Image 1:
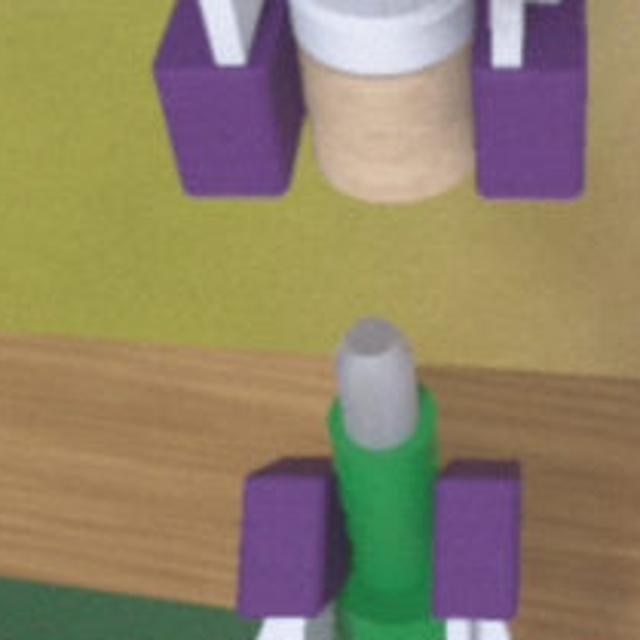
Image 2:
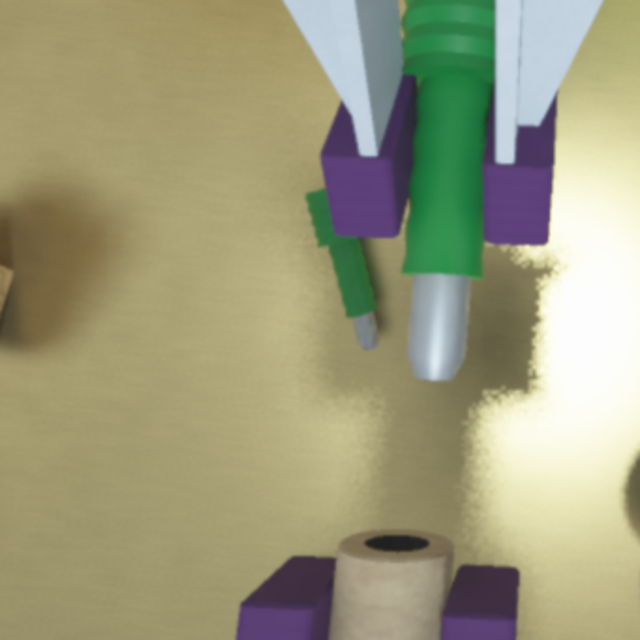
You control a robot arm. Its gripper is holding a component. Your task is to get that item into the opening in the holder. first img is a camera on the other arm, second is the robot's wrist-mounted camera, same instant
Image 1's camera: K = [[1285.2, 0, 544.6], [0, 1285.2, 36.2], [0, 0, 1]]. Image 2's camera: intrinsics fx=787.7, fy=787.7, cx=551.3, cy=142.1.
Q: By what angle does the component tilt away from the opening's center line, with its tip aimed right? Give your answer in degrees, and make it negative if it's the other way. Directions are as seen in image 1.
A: 0
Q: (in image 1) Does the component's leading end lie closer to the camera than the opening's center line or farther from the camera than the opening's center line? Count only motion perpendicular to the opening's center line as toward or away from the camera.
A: Closer
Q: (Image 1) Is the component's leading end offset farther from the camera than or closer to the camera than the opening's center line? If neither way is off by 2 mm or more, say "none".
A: Closer
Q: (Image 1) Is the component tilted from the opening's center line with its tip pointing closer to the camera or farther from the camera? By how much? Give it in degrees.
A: 0 degrees
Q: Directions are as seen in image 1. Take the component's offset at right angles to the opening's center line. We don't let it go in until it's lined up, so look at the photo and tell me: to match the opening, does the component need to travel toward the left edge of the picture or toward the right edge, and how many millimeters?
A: Toward the right edge, 5.5 mm
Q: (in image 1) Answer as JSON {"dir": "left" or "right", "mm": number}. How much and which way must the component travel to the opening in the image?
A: {"dir": "right", "mm": 5.5}
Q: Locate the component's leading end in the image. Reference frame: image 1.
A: [370, 336]
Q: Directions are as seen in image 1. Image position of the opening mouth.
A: [398, 142]
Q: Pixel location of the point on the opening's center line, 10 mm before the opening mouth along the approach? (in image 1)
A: [404, 205]
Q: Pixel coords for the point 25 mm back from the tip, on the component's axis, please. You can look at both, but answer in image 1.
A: [386, 455]
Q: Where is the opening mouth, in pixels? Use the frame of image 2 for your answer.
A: [397, 543]
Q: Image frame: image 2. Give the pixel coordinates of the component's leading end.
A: [434, 378]
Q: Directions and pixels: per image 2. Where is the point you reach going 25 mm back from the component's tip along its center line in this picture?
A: [446, 222]
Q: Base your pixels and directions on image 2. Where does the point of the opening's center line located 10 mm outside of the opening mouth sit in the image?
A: [403, 476]
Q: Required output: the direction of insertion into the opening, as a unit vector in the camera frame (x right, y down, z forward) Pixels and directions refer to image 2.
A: [-0.05, 0.97, -0.23]
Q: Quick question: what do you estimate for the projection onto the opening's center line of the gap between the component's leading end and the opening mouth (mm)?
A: 25.8
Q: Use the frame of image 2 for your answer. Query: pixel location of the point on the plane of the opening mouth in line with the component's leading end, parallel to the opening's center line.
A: [419, 555]
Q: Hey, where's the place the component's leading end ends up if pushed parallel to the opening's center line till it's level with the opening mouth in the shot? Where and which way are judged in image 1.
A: [350, 184]
